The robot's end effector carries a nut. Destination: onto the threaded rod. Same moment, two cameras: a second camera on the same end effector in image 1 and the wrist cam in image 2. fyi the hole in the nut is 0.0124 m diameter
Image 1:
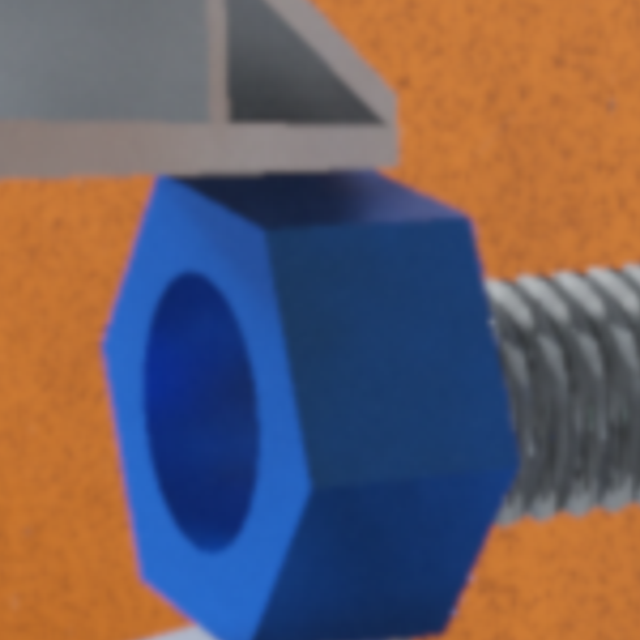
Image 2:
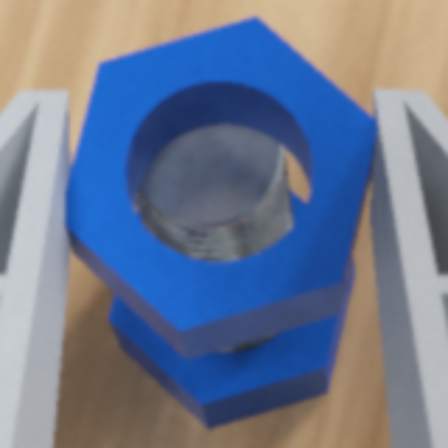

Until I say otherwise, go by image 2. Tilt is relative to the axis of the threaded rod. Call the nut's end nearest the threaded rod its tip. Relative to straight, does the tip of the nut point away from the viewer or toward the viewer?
away
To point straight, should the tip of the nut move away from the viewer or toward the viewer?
toward
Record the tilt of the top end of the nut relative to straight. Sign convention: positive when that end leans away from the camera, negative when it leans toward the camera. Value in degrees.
-4°
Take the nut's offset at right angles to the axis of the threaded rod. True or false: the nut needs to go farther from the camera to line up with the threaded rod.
True
